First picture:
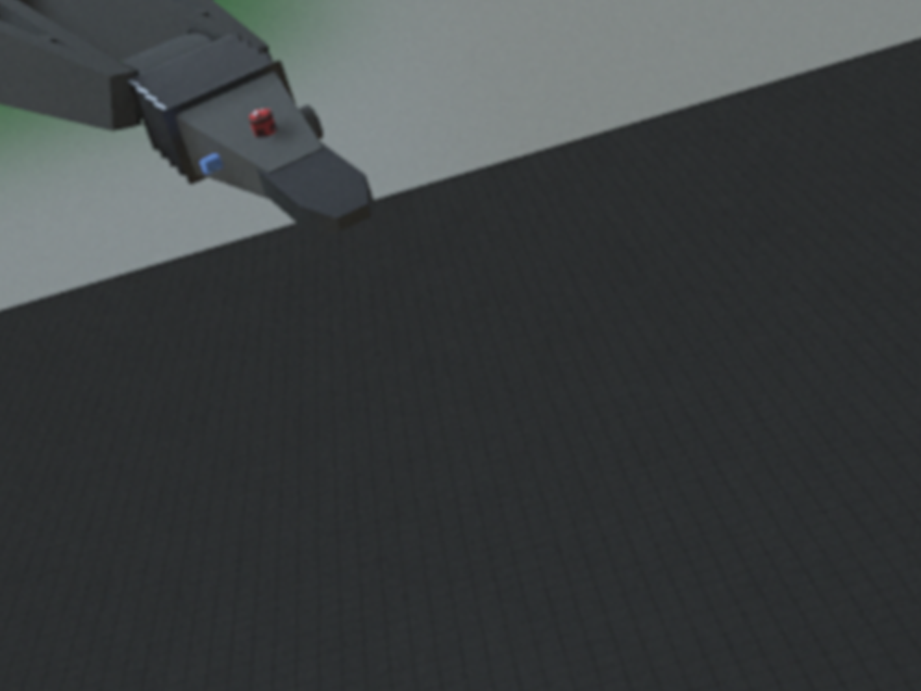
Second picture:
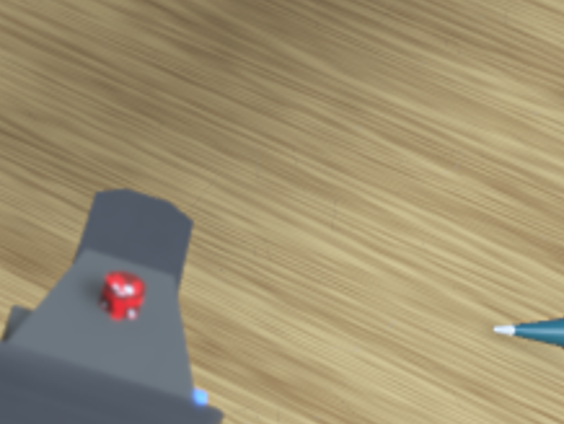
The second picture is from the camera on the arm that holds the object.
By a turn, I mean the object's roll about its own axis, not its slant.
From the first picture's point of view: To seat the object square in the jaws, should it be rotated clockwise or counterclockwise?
clockwise

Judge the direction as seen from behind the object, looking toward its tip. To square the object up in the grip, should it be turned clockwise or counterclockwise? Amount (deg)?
16 deg counterclockwise

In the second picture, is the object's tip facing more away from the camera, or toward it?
away

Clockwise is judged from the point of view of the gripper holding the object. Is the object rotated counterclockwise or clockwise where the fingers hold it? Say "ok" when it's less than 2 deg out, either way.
clockwise
